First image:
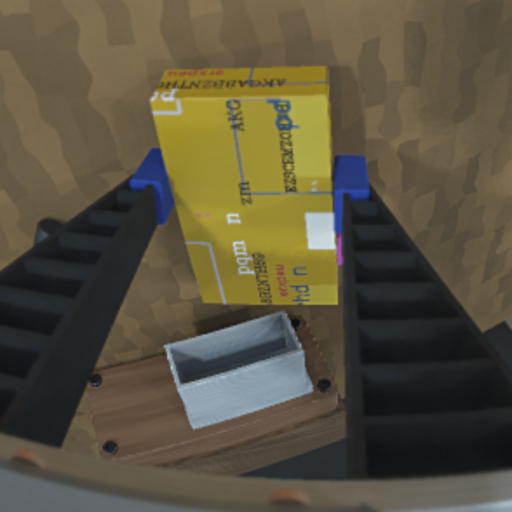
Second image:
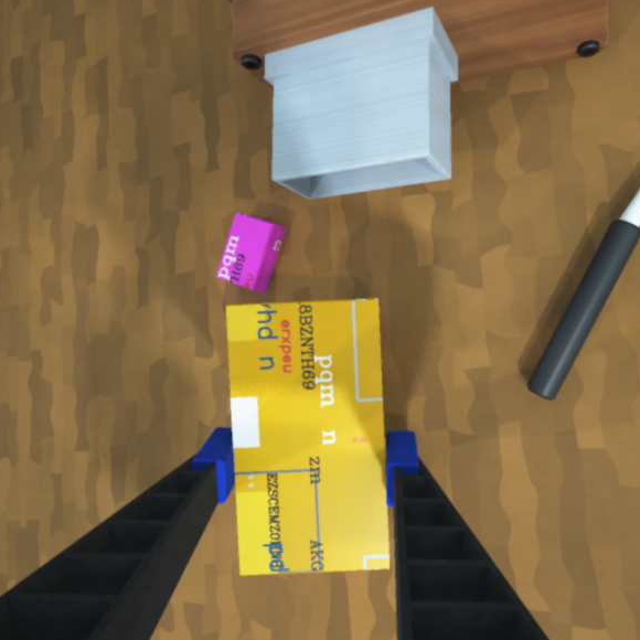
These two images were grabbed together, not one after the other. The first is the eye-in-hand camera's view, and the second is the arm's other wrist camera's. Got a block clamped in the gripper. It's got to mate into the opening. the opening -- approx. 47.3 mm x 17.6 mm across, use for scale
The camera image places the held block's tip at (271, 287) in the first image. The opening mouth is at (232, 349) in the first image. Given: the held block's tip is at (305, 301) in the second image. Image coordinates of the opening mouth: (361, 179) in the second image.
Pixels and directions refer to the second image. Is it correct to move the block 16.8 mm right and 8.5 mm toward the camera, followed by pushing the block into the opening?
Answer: Not yet. Tilt the block's rear end 3° left and 7° toward the camera, pivoting on its tip. Turn it 24° counterclockwise, as seen from its rear end. Then make that move, and slide it straight in.
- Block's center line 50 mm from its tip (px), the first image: (253, 178)
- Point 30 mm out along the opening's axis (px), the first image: (221, 311)
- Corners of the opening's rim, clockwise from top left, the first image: (169, 347), (281, 313), (297, 348), (180, 384)
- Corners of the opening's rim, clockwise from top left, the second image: (279, 181), (425, 157), (444, 178), (309, 197)
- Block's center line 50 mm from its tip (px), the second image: (313, 459)
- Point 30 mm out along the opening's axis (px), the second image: (360, 276)
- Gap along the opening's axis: 36.6 mm
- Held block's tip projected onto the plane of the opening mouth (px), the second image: (307, 187)
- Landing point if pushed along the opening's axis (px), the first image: (278, 336)
